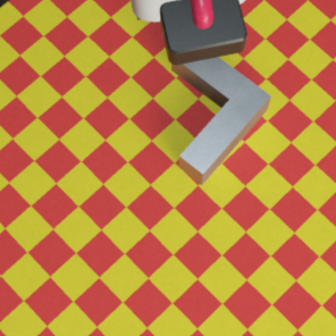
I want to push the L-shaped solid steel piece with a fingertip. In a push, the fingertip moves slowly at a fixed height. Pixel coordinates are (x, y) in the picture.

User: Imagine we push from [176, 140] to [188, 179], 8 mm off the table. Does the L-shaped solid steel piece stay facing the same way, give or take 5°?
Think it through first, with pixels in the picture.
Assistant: In the picture, it goes mostly down.
The center of mass is at [218, 108].
The push's line passes left of the center of mass.
Pushing down, left of the center of mass, turns it counterclockwise.
Answer: No.
